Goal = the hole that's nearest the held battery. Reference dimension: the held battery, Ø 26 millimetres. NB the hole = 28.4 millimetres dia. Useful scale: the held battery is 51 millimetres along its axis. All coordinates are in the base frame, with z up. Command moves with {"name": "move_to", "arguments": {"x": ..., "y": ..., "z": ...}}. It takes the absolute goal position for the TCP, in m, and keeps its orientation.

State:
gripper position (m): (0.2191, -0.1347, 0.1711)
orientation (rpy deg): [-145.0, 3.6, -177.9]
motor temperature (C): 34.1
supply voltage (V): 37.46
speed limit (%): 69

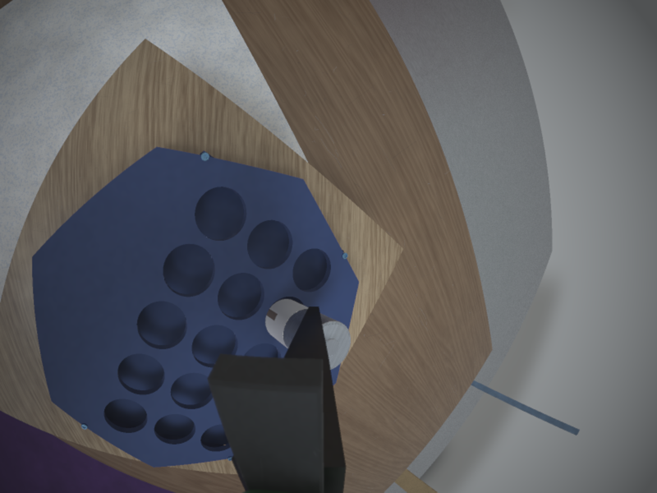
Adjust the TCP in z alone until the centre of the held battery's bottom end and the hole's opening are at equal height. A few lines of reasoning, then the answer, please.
Now at (0.2191, -0.1347, 0.1711)
Move by (0.0000, 0.0000, -0.0015)
x: 0.2191 + 0.0000 = 0.2191
y: -0.1347 + 0.0000 = -0.1347
z: 0.1711 - 0.0015 = 0.1696
=> {"name": "move_to", "arguments": {"x": 0.2191, "y": -0.1347, "z": 0.1696}}
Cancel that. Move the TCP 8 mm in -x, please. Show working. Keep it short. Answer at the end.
Now at (0.2191, -0.1347, 0.1711)
Move by (-0.0080, 0.0000, 0.0000)
x: 0.2191 - 0.0080 = 0.2111
y: -0.1347 + 0.0000 = -0.1347
z: 0.1711 + 0.0000 = 0.1711
=> {"name": "move_to", "arguments": {"x": 0.2111, "y": -0.1347, "z": 0.1711}}
